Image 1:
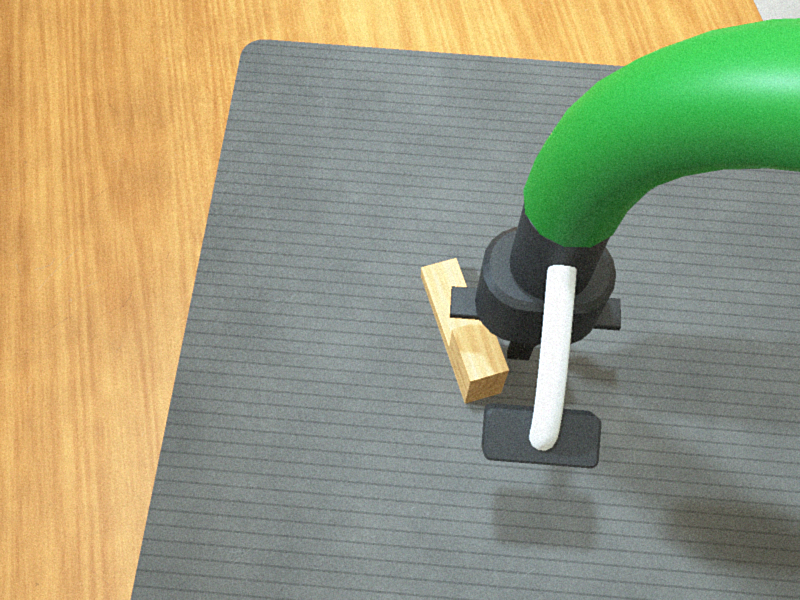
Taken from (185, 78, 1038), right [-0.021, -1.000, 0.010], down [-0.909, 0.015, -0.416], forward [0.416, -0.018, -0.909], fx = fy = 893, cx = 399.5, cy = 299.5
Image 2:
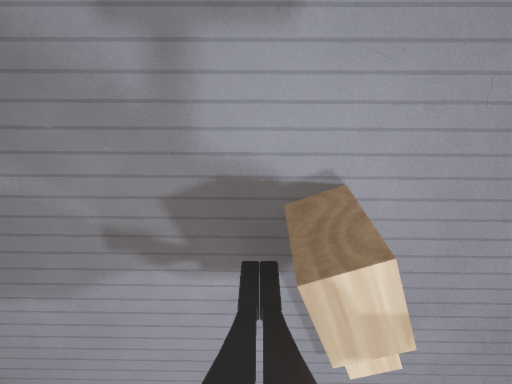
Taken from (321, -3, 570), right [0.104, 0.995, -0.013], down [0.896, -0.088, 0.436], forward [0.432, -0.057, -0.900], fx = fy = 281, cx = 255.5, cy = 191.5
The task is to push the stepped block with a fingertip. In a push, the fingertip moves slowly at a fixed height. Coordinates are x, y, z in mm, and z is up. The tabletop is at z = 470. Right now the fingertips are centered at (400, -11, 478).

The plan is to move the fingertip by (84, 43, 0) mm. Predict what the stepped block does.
It slides along with almost no turn.
